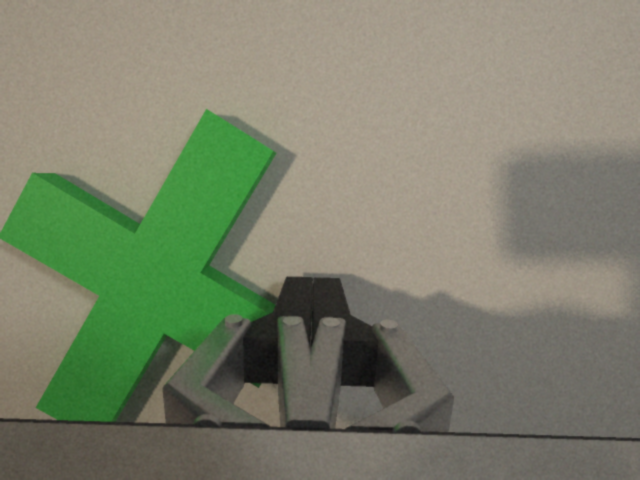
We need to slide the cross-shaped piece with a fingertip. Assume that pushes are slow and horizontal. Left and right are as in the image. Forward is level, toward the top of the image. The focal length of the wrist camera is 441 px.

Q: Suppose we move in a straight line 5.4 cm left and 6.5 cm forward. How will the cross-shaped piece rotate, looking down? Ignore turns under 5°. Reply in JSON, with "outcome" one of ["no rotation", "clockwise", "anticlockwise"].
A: {"outcome": "anticlockwise"}

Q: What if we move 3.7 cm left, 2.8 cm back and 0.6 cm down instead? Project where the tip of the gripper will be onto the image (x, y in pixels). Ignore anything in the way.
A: (210, 364)
